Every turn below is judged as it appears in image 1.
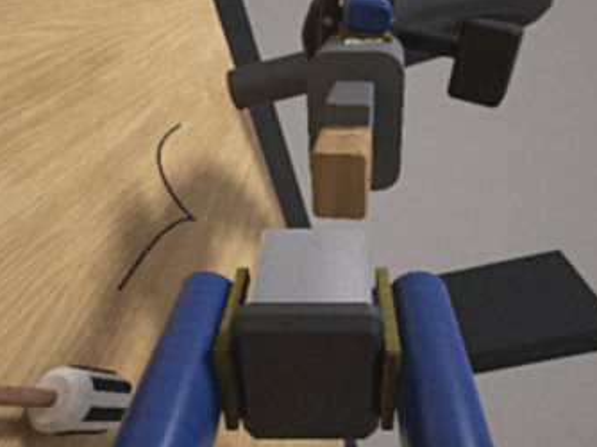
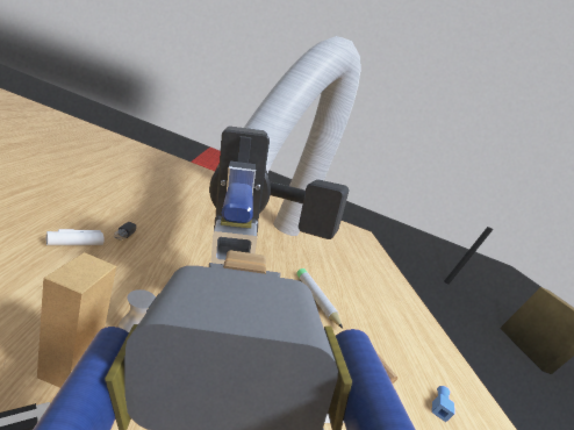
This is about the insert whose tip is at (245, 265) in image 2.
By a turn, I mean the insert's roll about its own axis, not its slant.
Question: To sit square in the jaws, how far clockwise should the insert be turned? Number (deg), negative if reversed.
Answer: 7.3
